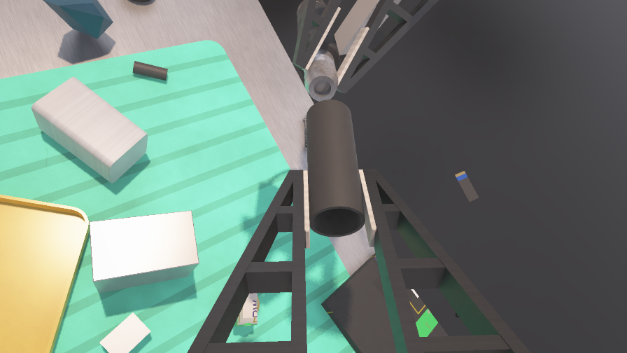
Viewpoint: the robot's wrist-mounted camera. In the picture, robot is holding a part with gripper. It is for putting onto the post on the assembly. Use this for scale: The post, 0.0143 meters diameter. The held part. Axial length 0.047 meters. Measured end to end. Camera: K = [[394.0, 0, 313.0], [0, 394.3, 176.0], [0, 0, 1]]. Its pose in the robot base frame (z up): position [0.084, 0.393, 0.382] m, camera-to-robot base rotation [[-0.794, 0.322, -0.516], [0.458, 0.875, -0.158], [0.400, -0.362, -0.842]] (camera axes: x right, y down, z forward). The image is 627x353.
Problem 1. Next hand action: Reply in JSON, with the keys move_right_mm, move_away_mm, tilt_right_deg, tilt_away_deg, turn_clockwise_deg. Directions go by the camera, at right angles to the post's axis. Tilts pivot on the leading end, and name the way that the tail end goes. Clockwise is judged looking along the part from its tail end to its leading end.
{"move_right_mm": -0.9, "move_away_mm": -3.8, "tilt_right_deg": 2, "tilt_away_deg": -15, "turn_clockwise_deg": 0}

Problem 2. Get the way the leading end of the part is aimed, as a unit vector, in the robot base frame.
[-0.55, -0.79, -0.27]

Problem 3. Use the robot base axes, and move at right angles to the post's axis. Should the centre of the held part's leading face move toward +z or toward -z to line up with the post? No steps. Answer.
+z

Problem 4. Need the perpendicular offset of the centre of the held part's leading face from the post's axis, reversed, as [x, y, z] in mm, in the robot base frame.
[1.3, -2.9, 2.3]

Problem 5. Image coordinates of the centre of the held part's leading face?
x=328, y=116

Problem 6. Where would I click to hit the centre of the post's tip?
x=322, y=88

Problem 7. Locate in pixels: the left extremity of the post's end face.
x=308, y=90

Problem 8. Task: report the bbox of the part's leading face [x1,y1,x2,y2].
[306, 99, 351, 132]

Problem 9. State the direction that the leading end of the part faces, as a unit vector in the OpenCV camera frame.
[-0.03, -0.77, 0.63]

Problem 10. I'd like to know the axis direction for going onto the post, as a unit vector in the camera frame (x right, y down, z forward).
[-0.03, -0.58, 0.81]

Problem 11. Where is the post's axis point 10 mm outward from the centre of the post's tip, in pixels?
x=323, y=99

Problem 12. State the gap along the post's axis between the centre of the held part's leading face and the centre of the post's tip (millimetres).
17.6

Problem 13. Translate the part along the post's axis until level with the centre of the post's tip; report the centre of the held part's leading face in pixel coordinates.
x=325, y=97

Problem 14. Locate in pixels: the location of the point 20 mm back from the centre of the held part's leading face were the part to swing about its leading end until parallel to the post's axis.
x=332, y=144
